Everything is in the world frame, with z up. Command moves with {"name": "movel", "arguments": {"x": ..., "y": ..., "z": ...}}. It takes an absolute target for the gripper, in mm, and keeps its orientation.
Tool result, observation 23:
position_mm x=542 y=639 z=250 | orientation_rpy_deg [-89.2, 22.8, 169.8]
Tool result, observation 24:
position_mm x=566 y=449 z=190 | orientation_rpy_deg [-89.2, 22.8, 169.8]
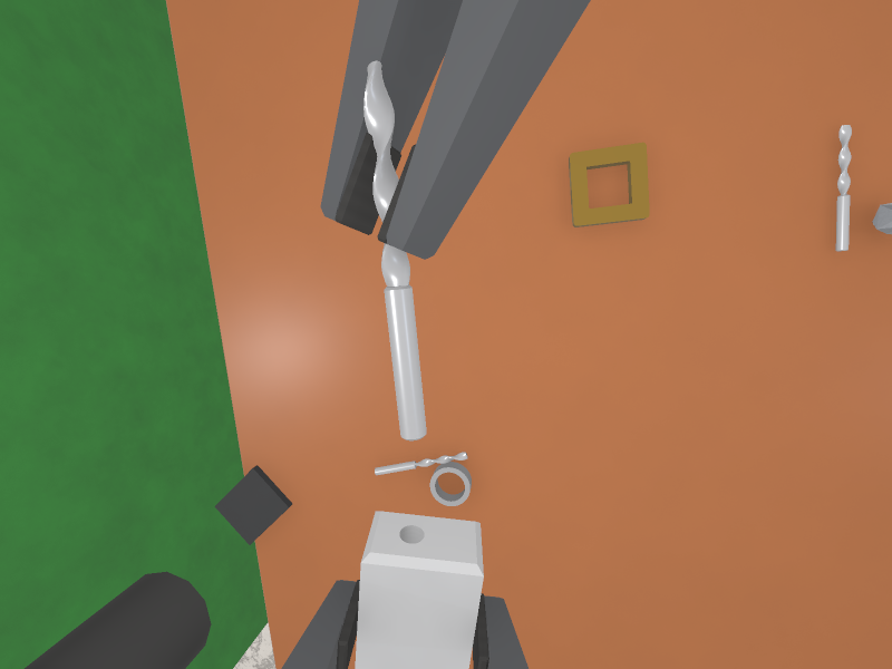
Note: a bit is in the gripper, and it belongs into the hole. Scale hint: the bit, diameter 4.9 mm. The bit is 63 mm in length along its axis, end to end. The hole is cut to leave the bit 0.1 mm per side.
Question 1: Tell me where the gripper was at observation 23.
x=542 y=639 z=250

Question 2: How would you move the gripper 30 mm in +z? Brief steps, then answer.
Now at x=566 y=449 z=190
Move by x=0 y=0 z=30
x: 566 + 0 = 566
y: 449 + 0 = 449
z: 190 + 30 = 220
Answer: {"name": "movel", "arguments": {"x": 566, "y": 449, "z": 220}}
